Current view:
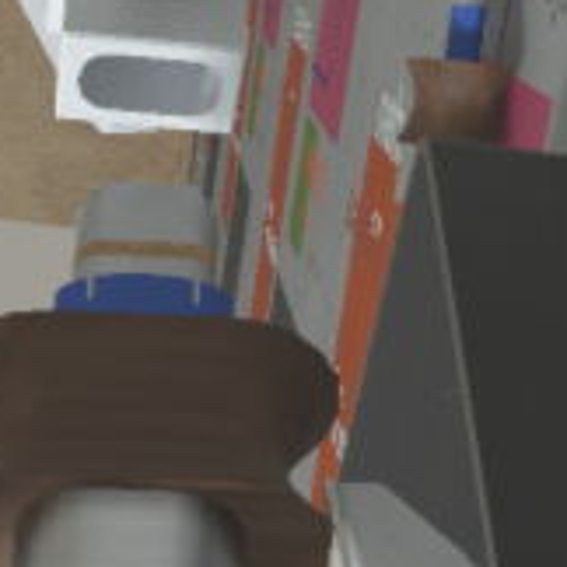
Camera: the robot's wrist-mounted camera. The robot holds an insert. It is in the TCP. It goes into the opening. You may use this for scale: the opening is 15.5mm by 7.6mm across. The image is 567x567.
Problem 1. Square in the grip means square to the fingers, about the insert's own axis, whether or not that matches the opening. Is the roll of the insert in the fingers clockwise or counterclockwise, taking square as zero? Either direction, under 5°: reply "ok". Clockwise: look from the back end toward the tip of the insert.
ok
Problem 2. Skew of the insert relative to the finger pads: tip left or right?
right
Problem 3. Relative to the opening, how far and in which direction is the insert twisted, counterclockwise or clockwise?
It's twisted 5° counterclockwise.
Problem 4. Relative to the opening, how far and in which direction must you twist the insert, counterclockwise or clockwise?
Twist it 5° clockwise.
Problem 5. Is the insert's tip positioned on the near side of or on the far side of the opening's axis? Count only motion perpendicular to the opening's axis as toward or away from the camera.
far side
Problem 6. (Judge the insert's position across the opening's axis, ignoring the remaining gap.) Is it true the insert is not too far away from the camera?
No
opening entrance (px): [150, 85]
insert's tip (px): [148, 201]
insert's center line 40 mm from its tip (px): [132, 510]
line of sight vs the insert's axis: 43°
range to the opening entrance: 20.3 cm
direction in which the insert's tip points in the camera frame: [0.02, -0.78, 0.62]
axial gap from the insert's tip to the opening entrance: 15 mm
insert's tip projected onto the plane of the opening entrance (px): [149, 105]
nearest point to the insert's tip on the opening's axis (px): [149, 181]
